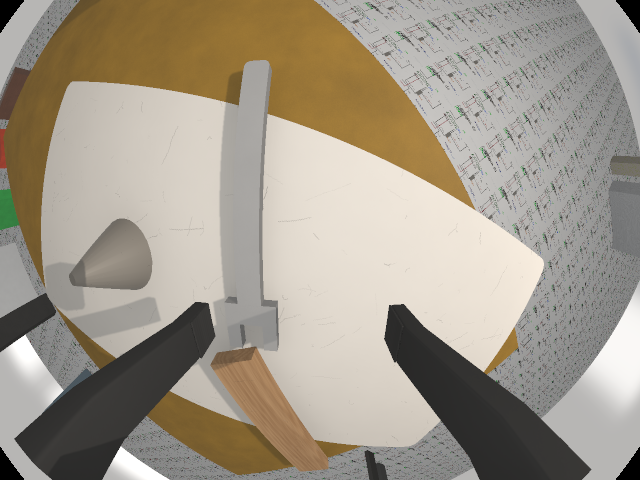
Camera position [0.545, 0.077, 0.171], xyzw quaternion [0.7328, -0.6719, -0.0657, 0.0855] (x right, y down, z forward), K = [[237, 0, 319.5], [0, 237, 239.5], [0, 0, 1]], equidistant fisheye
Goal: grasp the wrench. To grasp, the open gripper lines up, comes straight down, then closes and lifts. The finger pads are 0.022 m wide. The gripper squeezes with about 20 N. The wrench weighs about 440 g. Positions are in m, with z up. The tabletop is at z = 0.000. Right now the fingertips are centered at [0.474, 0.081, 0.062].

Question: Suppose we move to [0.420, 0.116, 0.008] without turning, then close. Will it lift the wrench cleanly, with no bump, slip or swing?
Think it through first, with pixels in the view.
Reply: Open fingertips: [205, 333] and [315, 340]
Their height above the table: 0.008 m
Way in: clear.
The fingers overlap it by 0.003 m from their tips.
Width at the pads: 0.042 m
Once gripped, the pads press on it head-on.
Weight: about 440 g
Center of mass: [248, 226], 0.095 m horizontally from the middle of where it's gripped
That's more twist than the pads can resist.
Answer: No.

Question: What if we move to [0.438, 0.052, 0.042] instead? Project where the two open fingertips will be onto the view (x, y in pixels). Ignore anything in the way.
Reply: [268, 353] and [407, 348]

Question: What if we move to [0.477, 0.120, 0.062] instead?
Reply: [157, 303] and [317, 314]

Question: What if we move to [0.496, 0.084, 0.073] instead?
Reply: [194, 293] and [395, 295]

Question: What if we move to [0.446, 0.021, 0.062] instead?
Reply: [314, 368] and [458, 353]

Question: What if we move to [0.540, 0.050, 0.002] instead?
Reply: [284, 199] and [416, 201]

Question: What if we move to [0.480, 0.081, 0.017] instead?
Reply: [234, 280] and [371, 281]

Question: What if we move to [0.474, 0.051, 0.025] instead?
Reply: [274, 298] and [412, 295]

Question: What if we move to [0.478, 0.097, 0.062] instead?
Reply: [188, 309] and [360, 315]
